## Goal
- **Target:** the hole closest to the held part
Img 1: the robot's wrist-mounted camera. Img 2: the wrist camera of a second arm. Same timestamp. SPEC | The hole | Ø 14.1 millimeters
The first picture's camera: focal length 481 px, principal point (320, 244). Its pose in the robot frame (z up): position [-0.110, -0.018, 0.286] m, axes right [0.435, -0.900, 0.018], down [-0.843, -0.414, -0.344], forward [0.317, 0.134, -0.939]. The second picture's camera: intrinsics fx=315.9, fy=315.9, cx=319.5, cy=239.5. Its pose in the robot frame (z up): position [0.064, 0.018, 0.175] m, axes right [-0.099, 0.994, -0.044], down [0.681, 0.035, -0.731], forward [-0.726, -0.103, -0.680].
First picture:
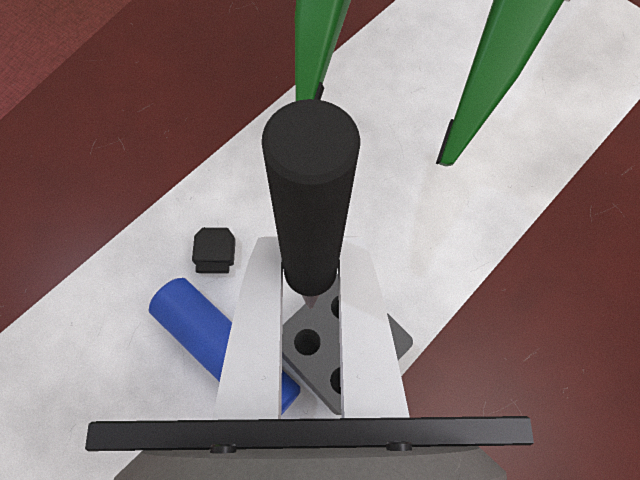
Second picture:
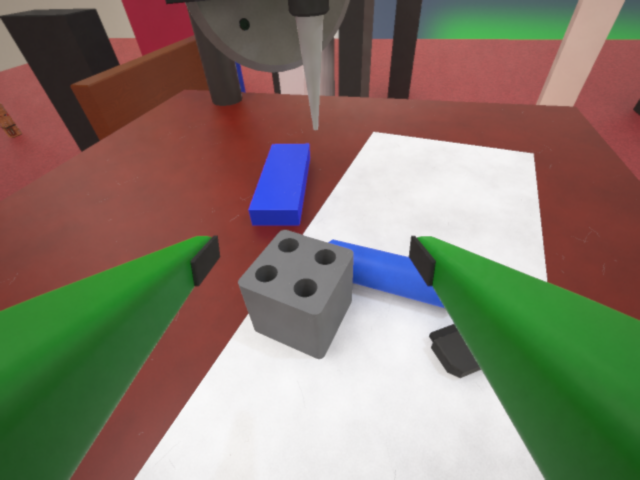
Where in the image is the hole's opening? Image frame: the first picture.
(307, 342)
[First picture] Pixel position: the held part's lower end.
(310, 306)
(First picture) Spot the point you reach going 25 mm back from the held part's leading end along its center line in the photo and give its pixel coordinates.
(310, 288)
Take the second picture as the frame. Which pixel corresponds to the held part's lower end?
(315, 129)
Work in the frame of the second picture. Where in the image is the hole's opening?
(325, 256)
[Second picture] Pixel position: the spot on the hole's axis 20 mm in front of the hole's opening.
(324, 233)
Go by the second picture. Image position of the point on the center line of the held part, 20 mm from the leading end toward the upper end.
(313, 82)
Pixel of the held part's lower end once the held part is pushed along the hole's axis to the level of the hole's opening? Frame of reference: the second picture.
(322, 257)
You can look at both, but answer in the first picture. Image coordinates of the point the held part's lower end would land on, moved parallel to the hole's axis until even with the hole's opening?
(310, 342)
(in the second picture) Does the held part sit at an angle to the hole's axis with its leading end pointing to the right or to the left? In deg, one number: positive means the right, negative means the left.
0
